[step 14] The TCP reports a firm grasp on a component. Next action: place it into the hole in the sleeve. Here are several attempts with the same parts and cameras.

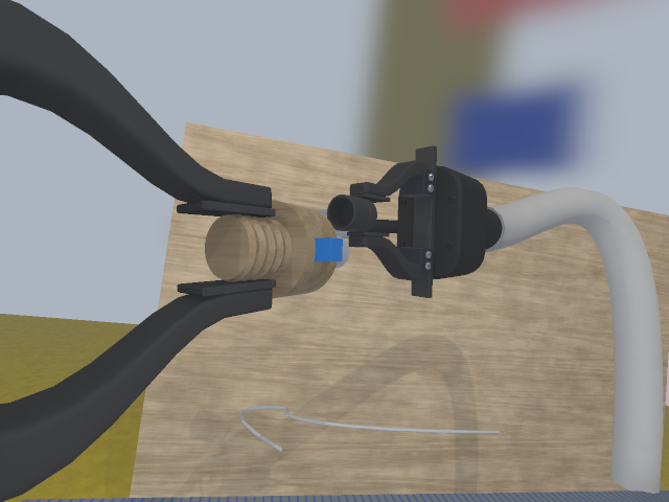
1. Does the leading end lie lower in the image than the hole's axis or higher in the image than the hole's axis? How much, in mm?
Lower, 20 mm
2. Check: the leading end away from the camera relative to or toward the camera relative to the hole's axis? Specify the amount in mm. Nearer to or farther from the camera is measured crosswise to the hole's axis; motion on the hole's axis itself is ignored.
Toward, 17 mm
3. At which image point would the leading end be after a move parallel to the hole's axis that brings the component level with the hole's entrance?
(363, 251)
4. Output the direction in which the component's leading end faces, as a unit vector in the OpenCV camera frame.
[0.52, 0.03, 0.85]

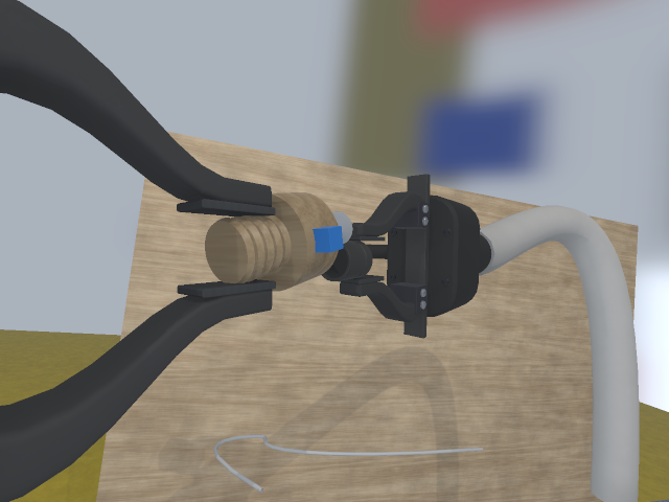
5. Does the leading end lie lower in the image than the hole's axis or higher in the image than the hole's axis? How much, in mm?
Higher, 15 mm
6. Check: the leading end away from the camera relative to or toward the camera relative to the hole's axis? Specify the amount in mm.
Toward, 6 mm
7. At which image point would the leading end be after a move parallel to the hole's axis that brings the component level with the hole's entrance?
(342, 228)
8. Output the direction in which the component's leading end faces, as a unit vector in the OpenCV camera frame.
[0.55, -0.17, 0.82]
